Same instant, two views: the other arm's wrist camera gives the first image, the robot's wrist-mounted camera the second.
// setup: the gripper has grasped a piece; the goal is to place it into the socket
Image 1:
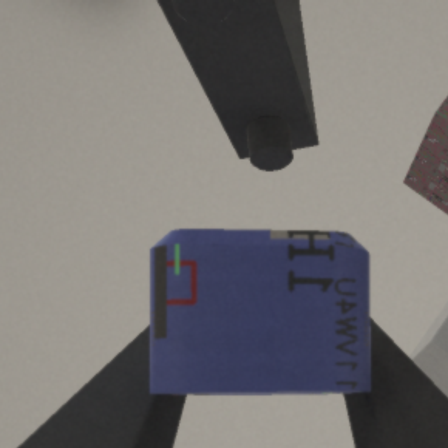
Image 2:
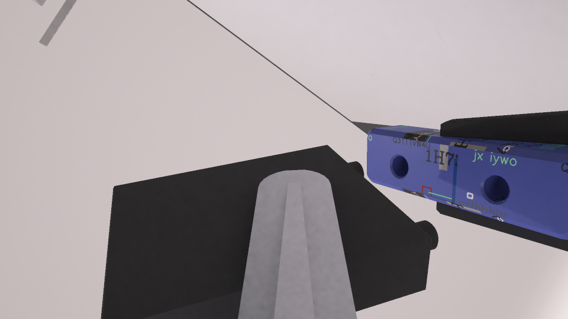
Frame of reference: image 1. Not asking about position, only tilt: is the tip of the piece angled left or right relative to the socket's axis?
right
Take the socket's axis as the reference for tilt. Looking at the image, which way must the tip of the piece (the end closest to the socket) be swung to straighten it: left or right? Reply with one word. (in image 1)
left
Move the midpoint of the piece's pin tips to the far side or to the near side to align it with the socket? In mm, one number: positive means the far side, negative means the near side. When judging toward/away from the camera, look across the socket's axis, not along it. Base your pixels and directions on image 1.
4.1
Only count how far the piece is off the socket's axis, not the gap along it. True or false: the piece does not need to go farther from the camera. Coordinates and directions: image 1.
False
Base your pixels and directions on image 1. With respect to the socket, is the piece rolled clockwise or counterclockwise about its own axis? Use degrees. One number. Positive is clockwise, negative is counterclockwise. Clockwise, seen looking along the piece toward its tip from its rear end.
12
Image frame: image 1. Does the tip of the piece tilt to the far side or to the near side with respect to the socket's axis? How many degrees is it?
near side, 14 degrees
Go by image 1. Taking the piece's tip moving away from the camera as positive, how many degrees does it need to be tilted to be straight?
14°
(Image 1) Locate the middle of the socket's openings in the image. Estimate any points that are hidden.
(256, 286)
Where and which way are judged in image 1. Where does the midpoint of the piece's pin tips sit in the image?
(243, 97)
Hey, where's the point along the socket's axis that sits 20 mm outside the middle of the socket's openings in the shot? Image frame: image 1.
(255, 152)
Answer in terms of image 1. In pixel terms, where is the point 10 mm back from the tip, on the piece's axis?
(236, 38)
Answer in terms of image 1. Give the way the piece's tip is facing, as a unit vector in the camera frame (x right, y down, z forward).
[0.14, 0.96, -0.25]
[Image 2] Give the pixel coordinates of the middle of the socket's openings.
(441, 176)
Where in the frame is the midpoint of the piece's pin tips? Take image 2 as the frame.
(390, 198)
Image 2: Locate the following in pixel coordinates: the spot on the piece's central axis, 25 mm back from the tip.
(308, 218)
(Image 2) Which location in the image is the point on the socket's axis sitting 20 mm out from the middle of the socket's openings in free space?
(396, 186)
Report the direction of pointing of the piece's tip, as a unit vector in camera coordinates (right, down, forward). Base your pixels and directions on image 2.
[0.94, -0.19, 0.27]
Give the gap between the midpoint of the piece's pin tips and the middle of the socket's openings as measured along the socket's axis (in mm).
26.6 mm
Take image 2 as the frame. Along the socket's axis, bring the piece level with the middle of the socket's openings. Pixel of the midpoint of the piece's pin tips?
(451, 183)
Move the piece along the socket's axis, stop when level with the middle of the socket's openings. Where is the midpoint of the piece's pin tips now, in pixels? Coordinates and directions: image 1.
(244, 281)
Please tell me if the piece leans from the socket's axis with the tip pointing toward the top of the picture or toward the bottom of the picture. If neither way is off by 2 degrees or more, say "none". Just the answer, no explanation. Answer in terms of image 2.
none
